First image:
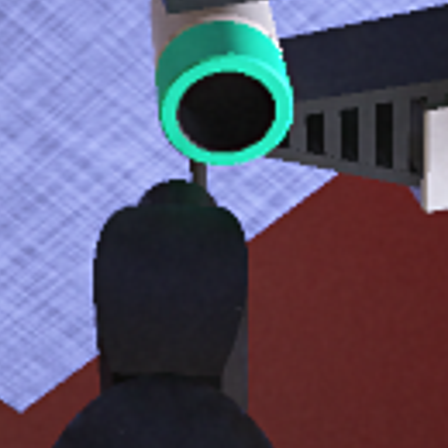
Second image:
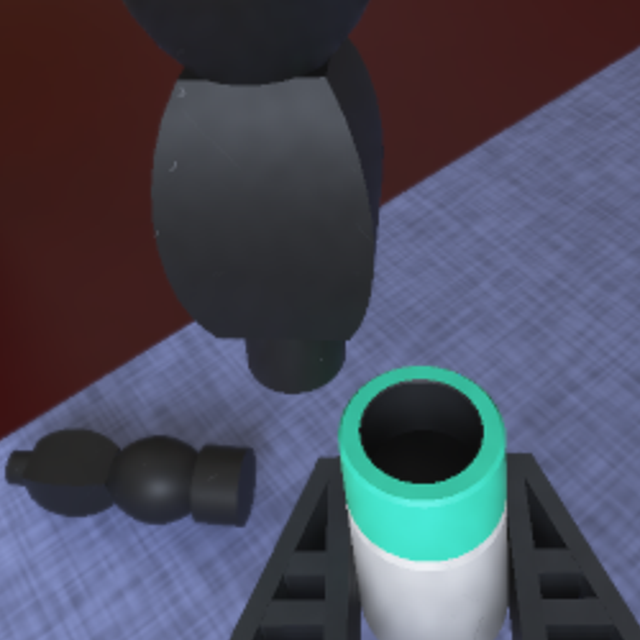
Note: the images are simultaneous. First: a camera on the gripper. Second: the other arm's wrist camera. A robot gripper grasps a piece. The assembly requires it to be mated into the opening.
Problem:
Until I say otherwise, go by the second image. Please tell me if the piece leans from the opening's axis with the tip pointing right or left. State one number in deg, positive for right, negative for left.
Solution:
-1
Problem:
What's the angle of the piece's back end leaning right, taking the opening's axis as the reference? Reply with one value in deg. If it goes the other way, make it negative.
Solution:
+1
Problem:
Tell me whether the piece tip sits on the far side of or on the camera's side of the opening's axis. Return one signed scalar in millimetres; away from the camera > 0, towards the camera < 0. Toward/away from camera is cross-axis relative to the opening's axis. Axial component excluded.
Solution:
+8.2
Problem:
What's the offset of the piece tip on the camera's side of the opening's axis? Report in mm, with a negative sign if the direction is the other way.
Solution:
-8.2
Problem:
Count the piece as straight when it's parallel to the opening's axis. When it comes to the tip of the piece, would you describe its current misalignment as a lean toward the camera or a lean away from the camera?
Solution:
Toward
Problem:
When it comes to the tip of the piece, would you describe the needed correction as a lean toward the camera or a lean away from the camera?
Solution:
Away
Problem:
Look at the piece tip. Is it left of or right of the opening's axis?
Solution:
Left
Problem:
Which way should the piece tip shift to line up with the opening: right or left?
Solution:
Right
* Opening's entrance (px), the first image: (225, 113)
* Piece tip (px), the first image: (178, 210)
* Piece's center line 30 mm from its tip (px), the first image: (170, 382)
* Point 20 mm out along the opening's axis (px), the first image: (243, 214)
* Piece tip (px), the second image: (297, 359)
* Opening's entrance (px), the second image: (420, 428)
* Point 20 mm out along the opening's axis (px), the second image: (408, 274)
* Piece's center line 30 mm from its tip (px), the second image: (267, 104)
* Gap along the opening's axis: 2.5 mm
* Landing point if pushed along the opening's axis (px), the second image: (299, 375)
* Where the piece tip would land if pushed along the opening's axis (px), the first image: (176, 198)
